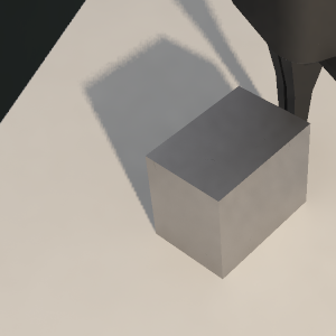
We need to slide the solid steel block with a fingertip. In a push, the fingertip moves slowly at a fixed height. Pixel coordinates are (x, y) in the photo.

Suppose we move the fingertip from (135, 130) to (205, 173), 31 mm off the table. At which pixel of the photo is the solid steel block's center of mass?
(231, 180)

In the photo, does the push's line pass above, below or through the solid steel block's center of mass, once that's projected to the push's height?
Below it

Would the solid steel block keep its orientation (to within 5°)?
No
